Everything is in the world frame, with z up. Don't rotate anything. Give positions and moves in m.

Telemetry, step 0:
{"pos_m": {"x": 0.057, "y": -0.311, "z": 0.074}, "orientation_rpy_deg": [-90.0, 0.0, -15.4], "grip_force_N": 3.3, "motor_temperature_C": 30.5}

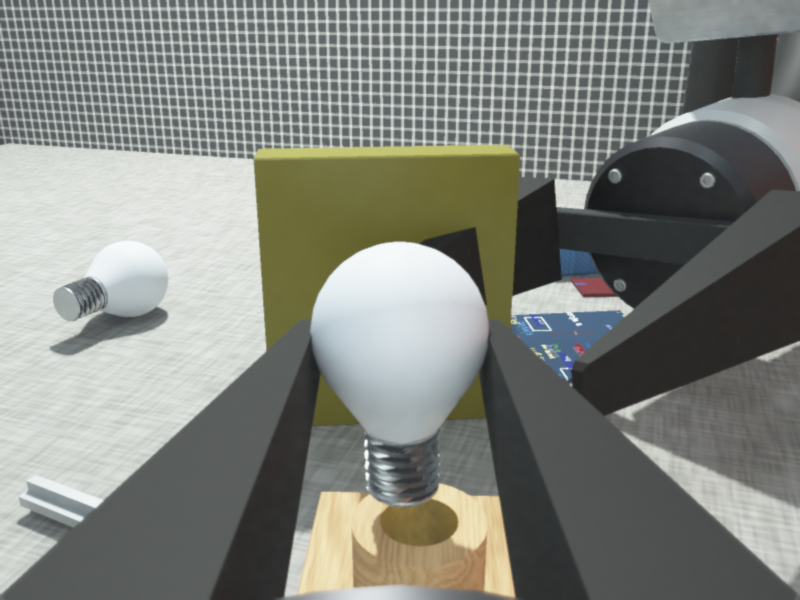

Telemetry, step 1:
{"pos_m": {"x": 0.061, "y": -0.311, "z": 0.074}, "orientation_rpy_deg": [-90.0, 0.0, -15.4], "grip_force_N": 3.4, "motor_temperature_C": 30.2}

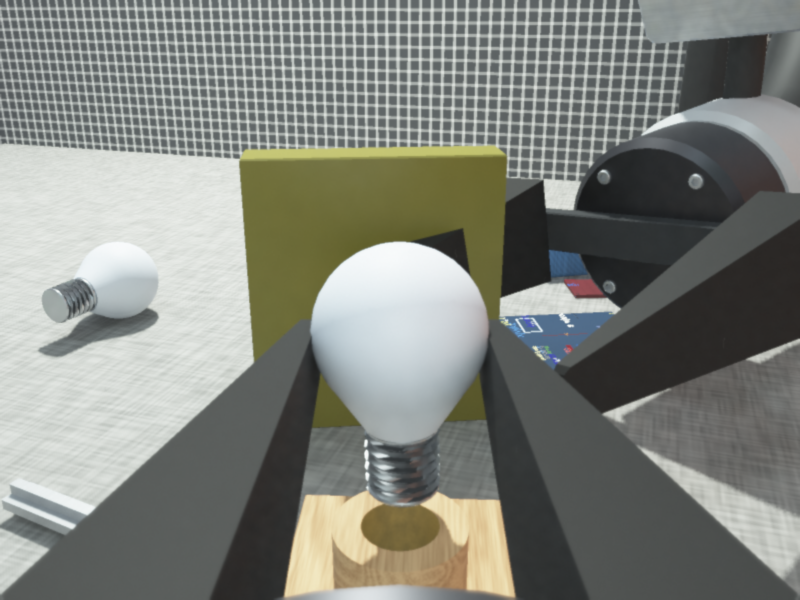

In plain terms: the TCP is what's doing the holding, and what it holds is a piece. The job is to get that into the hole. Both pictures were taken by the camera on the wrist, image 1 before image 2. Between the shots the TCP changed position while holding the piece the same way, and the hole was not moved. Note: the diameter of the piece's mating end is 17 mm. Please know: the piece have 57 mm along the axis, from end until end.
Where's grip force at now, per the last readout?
3.4 N
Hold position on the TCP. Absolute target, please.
{"x": 0.061, "y": -0.311, "z": 0.074}
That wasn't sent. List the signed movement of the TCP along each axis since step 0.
{"x": 0.004, "y": 0.000, "z": 0.000}
